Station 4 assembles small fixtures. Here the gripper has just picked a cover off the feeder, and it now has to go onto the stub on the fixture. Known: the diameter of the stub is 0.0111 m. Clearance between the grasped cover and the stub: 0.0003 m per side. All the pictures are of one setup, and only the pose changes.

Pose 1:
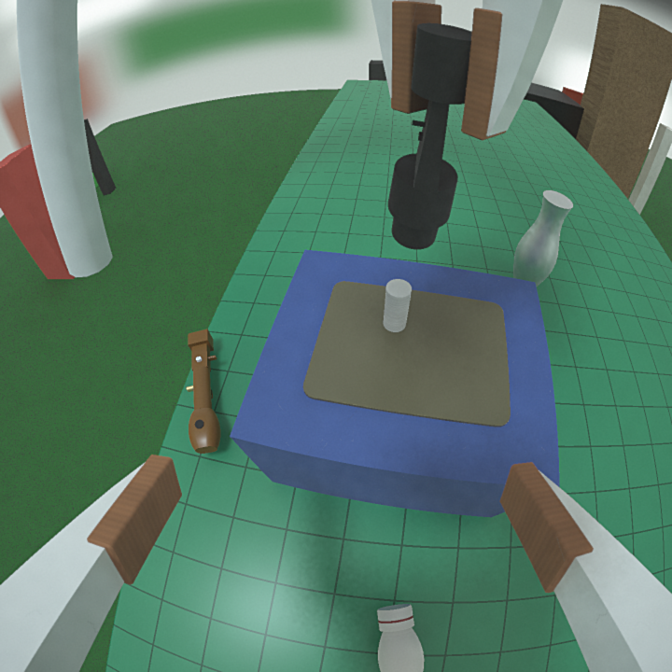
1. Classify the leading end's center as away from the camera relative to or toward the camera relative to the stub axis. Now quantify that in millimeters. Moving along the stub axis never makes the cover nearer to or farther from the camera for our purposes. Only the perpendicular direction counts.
away, 4 mm
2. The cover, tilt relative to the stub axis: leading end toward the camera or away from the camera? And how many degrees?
away, 9.7°
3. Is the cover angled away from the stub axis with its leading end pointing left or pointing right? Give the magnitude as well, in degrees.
left, 3.5°
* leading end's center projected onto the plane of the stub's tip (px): [407, 282]
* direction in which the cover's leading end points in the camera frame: [0.03, 0.44, 0.90]

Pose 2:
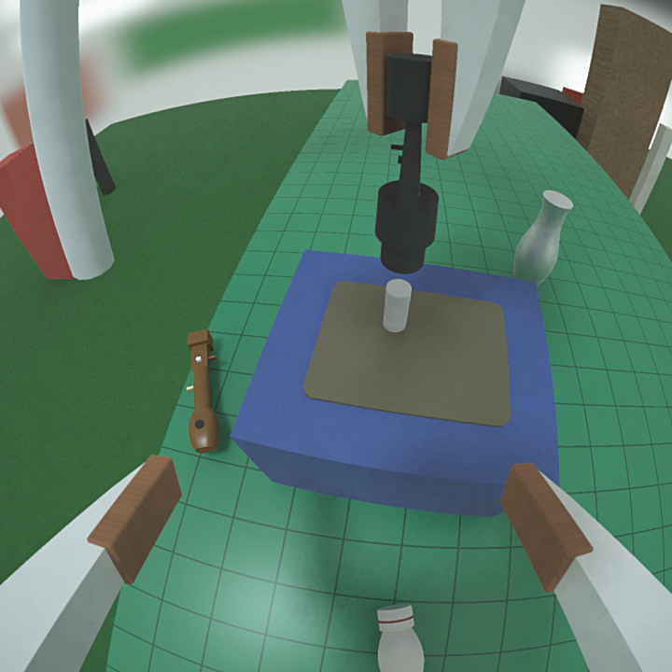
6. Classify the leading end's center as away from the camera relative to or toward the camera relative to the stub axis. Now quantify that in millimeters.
0 mm
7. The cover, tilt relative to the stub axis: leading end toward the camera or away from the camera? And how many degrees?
0.0°
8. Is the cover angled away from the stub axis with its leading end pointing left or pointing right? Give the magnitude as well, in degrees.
0.0°
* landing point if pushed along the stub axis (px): [398, 288]
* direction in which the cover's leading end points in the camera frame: [0.05, 0.59, 0.80]

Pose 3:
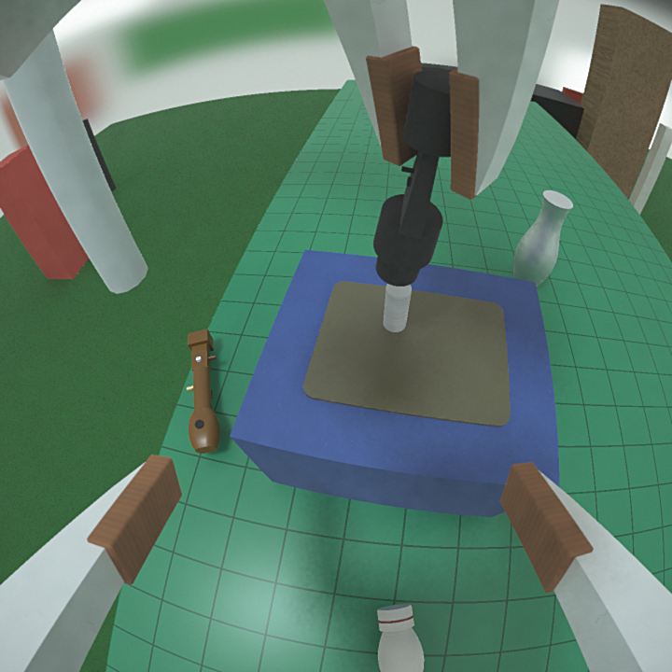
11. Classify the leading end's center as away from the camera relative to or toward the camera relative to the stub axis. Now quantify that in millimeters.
toward, 3 mm
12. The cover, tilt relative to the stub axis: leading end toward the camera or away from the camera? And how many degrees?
away, 8.4°
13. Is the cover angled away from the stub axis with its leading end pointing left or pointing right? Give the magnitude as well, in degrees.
left, 6.6°
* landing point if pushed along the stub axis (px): [394, 292]
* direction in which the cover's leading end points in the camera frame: [-0.03, 0.45, 0.89]

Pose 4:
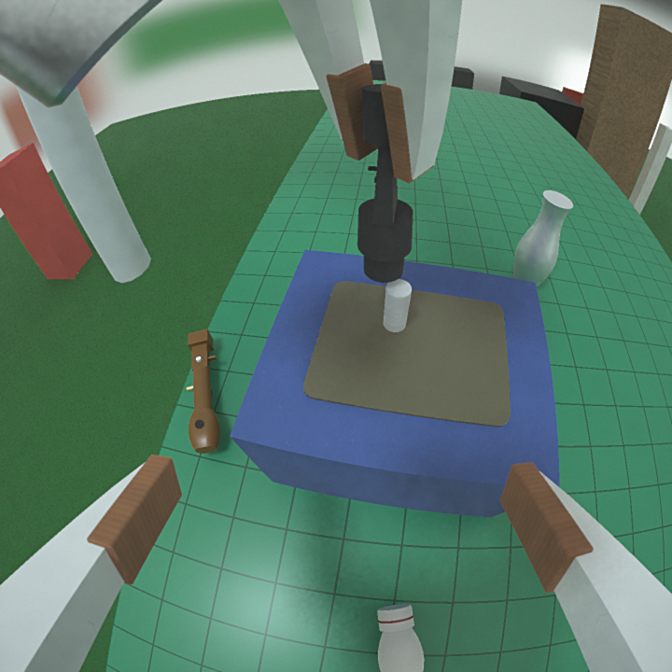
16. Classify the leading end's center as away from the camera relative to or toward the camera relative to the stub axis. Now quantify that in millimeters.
away, 7 mm
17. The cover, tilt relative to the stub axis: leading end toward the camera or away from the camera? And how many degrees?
toward, 2.7°
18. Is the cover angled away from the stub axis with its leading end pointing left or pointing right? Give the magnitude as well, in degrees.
right, 0.9°
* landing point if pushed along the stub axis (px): [383, 275]
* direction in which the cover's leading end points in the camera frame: [0.06, 0.63, 0.77]

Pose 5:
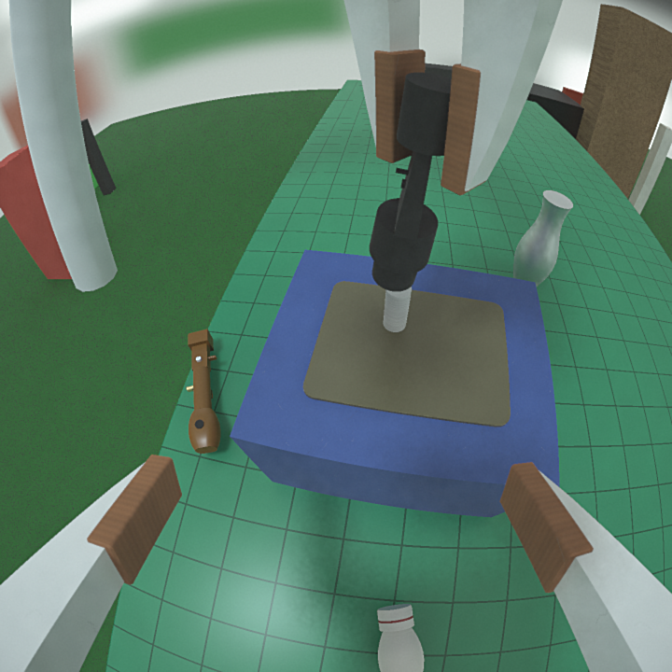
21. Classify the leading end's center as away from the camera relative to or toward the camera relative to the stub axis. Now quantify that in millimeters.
toward, 5 mm
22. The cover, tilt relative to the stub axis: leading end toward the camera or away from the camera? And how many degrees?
away, 5.2°
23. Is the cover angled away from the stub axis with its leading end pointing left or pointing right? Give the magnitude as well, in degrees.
left, 6.0°
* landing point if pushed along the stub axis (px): [391, 295]
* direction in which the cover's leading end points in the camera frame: [-0.03, 0.50, 0.86]

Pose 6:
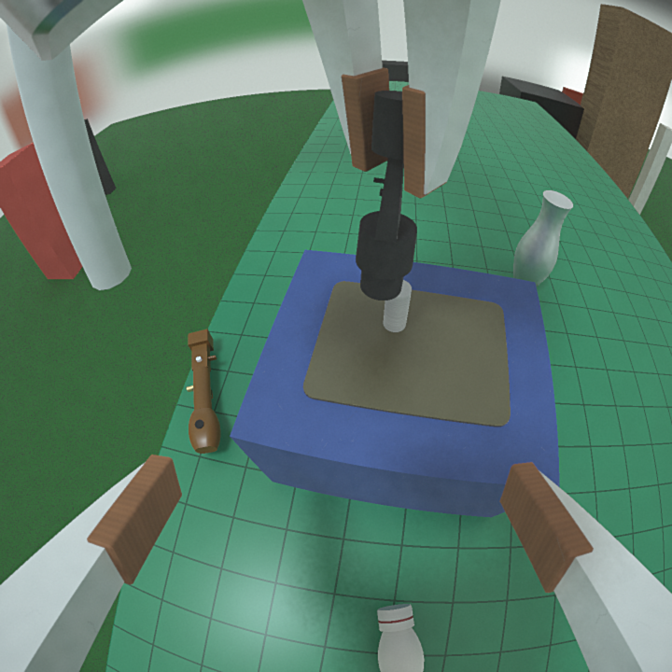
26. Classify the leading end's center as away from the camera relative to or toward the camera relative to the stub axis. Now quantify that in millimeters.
toward, 4 mm
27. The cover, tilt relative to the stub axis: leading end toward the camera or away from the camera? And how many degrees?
toward, 3.7°
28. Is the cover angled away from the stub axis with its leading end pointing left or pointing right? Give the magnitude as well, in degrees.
left, 2.9°
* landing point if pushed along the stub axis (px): [380, 292]
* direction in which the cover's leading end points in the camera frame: [-0.01, 0.64, 0.77]

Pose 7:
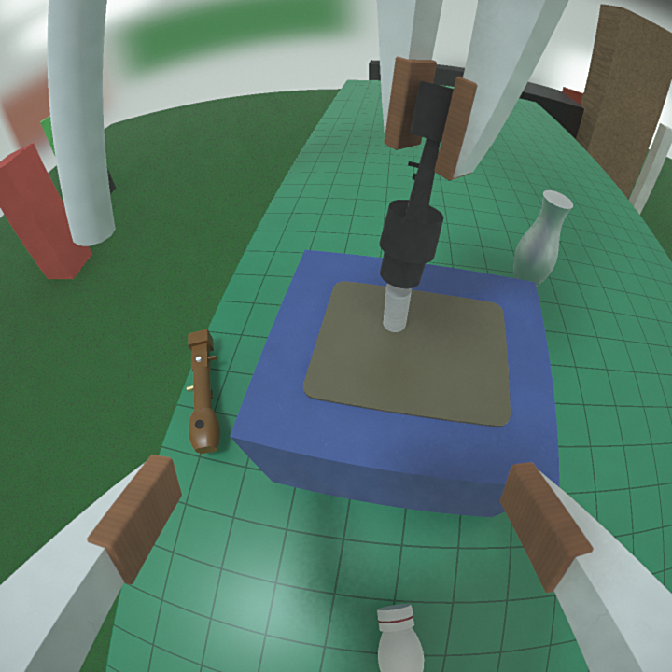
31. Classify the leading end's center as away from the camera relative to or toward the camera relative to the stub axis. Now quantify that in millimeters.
0 mm
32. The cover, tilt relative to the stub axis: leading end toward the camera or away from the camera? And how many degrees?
toward, 11.3°
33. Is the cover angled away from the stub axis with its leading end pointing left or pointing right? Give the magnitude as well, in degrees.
left, 6.9°
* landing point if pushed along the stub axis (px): [398, 288]
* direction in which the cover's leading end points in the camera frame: [-0.11, 0.72, 0.69]

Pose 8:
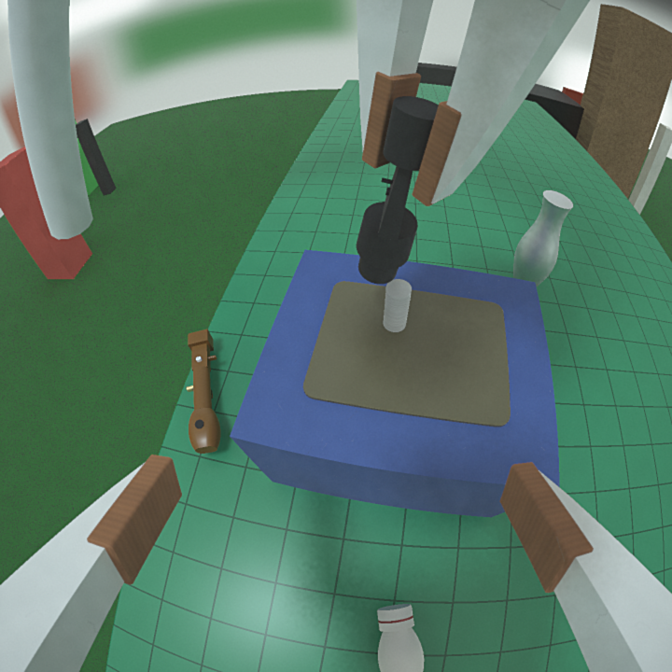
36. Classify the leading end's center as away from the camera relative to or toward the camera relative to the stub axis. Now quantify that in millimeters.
away, 9 mm
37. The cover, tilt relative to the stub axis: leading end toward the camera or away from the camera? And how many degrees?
away, 7.4°
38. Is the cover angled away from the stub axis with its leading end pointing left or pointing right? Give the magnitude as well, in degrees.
left, 8.7°
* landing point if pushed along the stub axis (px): [377, 272]
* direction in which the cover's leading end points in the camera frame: [-0.08, 0.47, 0.88]
